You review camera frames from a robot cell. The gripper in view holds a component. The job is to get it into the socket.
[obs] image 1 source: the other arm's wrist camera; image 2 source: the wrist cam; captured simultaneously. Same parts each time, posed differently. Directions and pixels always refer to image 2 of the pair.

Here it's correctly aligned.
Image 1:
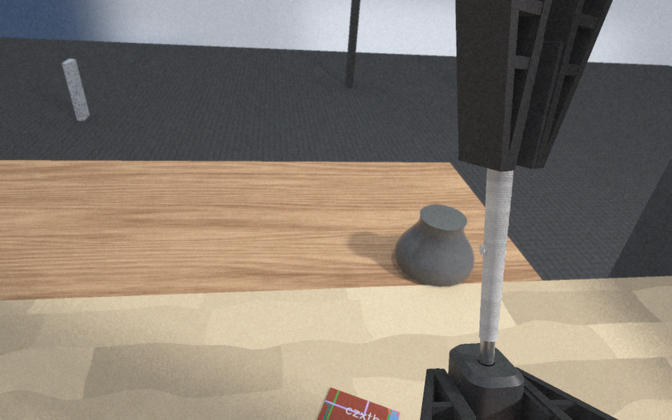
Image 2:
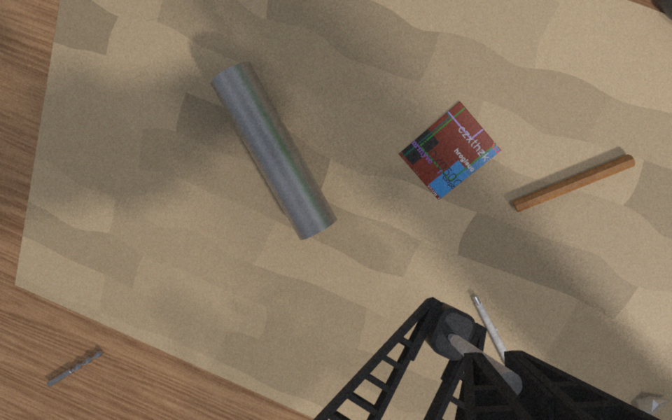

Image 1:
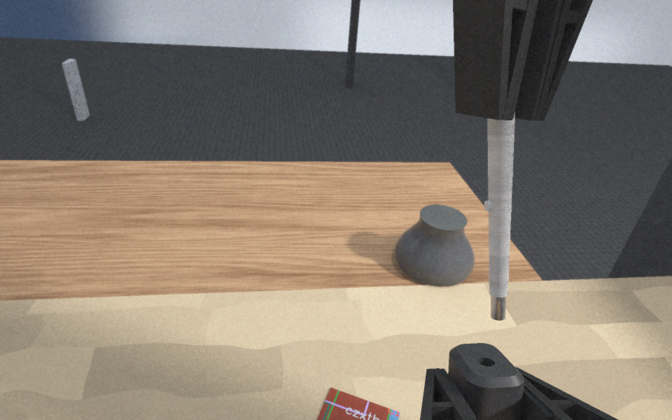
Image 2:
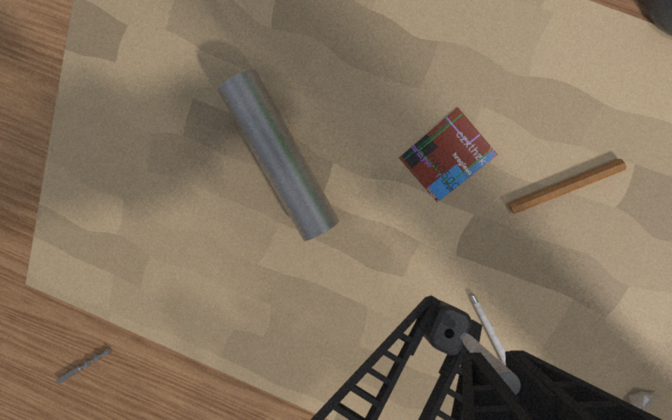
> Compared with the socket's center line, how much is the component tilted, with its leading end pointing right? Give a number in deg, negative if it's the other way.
5
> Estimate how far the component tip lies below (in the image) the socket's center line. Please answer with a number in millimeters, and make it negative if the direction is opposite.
-0.5
